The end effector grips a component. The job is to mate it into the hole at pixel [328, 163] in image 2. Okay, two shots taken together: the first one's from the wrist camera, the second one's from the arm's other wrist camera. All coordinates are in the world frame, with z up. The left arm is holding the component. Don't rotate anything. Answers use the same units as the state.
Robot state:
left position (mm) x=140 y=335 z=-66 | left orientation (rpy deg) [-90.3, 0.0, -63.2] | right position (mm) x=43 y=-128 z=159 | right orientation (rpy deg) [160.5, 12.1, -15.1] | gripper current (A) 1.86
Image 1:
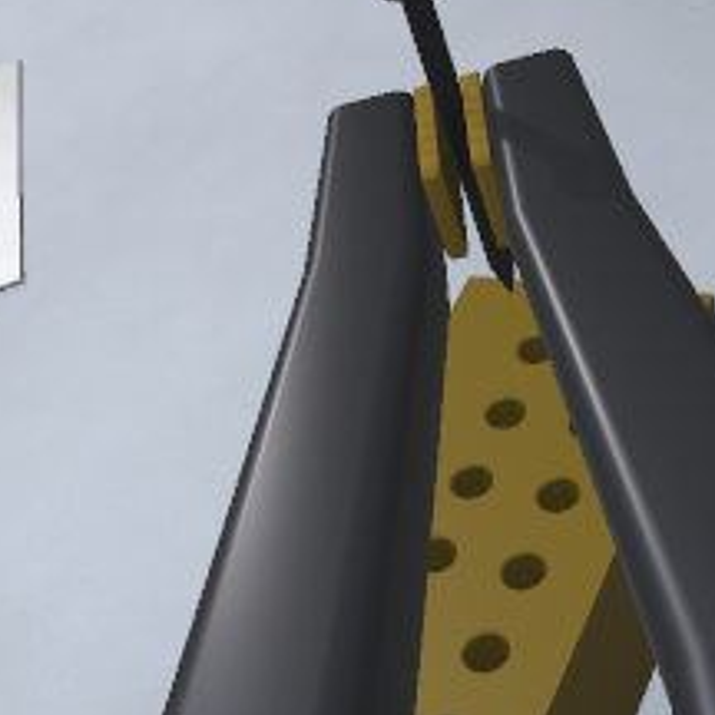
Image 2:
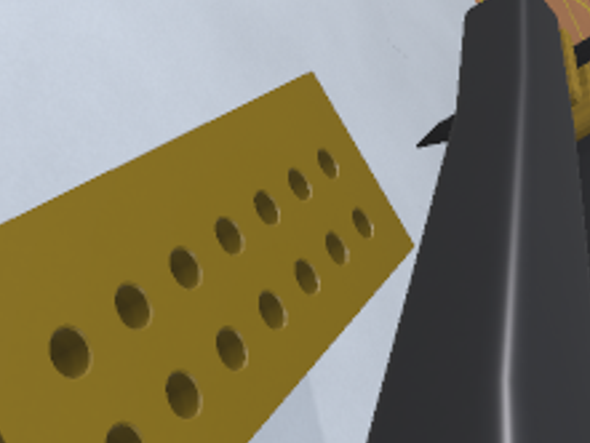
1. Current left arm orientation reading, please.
[-90.3, 0.0, -63.2]
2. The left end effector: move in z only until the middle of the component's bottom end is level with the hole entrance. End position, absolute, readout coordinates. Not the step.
x=140 y=335 z=-82
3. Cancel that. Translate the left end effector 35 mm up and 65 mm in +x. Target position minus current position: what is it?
x=65 y=0 z=35
